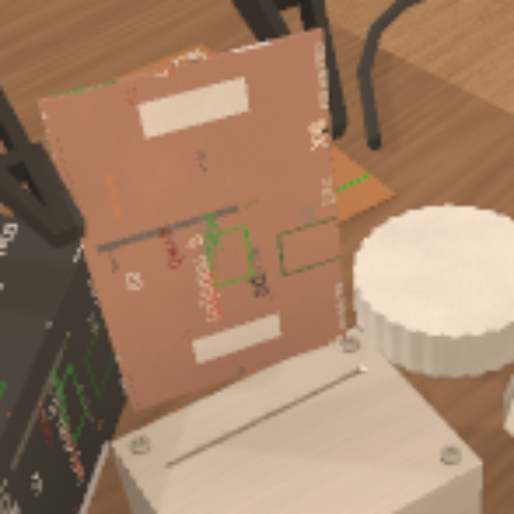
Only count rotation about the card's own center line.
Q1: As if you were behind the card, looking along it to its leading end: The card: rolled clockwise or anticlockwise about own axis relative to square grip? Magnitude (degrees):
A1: 9 degrees clockwise
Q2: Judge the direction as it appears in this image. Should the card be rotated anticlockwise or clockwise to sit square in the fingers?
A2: anticlockwise
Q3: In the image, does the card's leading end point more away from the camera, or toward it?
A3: away
